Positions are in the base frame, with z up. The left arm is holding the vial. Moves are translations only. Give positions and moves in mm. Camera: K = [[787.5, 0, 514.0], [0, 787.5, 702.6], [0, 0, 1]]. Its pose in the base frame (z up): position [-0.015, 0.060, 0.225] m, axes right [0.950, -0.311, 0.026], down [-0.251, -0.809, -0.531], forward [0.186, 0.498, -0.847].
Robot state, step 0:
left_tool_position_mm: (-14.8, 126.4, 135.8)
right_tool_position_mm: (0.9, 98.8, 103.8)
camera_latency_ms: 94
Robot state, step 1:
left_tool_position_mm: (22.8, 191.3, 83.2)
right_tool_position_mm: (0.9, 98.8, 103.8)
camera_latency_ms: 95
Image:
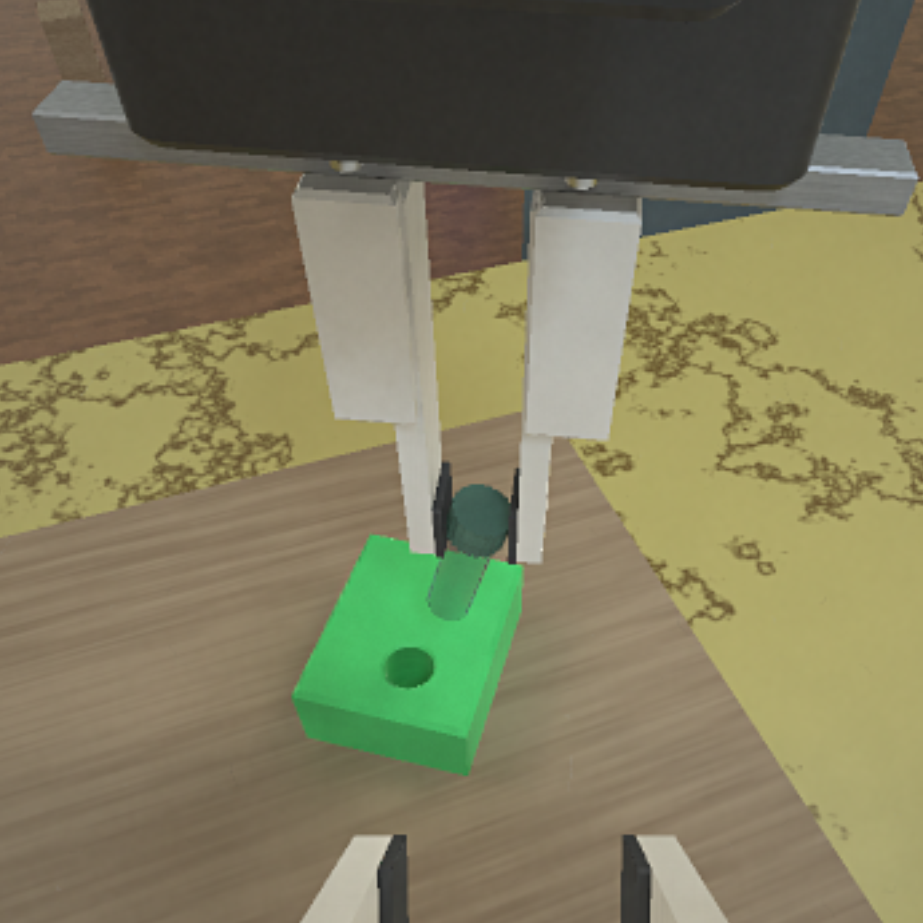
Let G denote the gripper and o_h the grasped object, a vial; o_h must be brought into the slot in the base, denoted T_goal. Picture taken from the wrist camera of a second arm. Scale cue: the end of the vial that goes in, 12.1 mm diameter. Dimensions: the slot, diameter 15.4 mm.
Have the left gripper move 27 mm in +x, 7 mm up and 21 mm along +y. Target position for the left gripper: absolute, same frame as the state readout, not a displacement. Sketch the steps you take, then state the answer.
Now at (22.8, 191.3, 83.2)
Move by (27.0, 21.0, 7.0)
x: 22.8 + 27.0 = 49.8
y: 191.3 + 21.0 = 212.3
z: 83.2 + 7.0 = 90.2
Answer: (49.8, 212.3, 90.2)

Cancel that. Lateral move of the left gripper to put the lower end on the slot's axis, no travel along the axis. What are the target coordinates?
(9.8, 193.7, 83.2)
